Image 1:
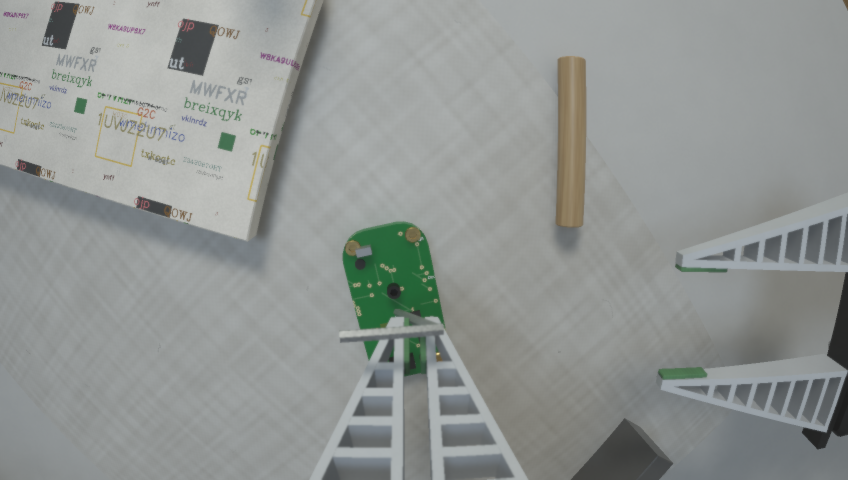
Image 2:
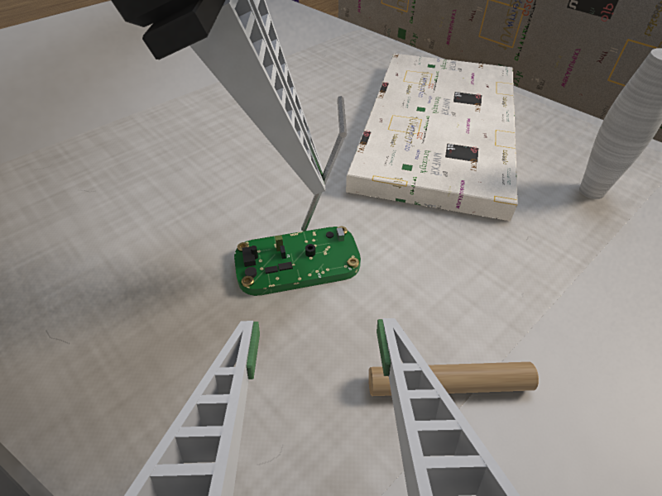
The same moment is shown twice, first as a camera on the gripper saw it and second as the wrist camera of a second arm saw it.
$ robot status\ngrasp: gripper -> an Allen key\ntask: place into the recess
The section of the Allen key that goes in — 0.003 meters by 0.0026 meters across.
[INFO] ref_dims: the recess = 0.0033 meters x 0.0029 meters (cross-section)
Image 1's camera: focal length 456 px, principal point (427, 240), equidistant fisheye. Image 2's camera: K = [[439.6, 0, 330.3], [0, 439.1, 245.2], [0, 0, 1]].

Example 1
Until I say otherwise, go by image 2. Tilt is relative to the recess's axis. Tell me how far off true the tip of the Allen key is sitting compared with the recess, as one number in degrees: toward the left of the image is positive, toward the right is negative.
16°
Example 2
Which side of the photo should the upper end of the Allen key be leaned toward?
The left.
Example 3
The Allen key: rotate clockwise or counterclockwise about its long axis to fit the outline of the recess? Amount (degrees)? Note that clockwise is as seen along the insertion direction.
Can't tell exactly from this view: somewhere between 15 deg clockwise and 18 deg counterclockwise. I'd look again from closer, or from another side.
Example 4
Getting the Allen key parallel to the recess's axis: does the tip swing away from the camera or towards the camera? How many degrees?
Towards, 7 deg
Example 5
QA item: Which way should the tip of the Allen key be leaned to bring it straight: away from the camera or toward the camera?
The tip should be leaned 7° toward the camera.
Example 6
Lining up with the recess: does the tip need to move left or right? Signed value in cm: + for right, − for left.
0.3
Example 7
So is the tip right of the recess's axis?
No
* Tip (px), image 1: (397, 312)
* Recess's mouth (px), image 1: (394, 292)
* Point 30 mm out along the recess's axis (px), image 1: (397, 319)
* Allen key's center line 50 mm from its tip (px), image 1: (424, 324)
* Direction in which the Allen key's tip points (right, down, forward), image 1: [-0.21, 0.09, 0.97]
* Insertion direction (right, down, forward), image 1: [-0.11, -0.20, 0.97]
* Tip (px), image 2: (303, 229)
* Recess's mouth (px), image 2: (310, 247)
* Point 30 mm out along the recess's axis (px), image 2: (308, 206)
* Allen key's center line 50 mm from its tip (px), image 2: (332, 158)
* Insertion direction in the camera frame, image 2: [-0.01, 0.68, 0.73]
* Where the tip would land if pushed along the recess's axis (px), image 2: (304, 248)
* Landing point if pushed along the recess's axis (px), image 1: (395, 299)
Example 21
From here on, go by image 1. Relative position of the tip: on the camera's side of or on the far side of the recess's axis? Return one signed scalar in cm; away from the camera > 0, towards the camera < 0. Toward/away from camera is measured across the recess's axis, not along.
0.3
